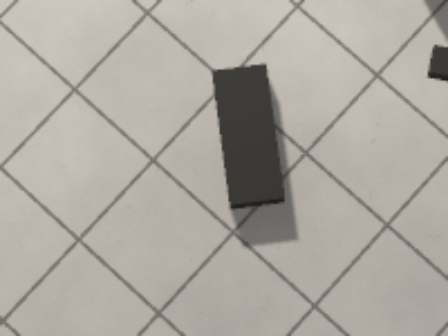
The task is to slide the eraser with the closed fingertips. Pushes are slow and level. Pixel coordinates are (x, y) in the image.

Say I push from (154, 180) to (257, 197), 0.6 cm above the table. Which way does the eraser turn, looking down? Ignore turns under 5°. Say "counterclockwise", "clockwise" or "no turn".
counterclockwise

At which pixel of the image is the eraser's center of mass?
(248, 136)

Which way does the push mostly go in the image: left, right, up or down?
right
